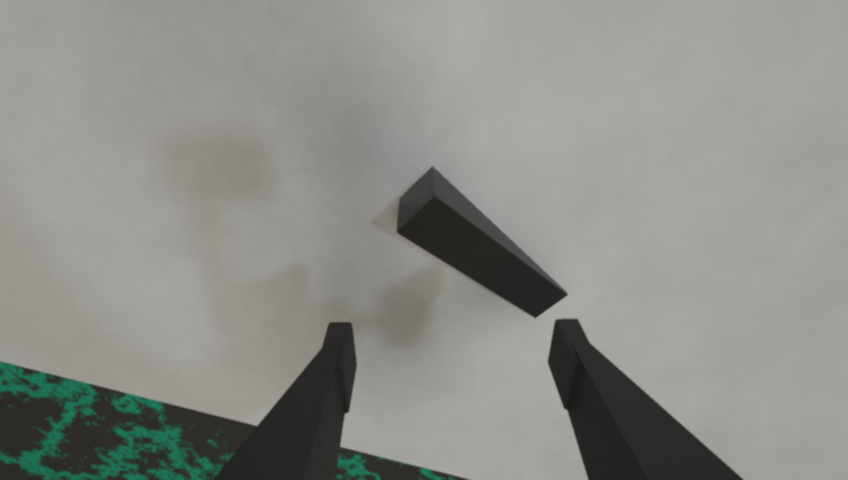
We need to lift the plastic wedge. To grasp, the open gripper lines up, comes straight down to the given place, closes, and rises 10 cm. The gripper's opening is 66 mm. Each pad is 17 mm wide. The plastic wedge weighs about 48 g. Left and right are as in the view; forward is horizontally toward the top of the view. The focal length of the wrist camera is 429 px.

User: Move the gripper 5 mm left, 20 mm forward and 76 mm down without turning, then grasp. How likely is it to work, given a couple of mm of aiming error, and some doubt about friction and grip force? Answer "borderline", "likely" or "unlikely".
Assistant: borderline

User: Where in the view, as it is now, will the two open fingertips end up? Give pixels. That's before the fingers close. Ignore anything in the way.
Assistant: [361, 198] and [502, 196]

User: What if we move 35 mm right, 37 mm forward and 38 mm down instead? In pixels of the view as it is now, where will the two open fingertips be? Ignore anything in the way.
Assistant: [455, 197] and [631, 194]

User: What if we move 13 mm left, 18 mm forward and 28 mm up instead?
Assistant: [285, 369] and [539, 365]
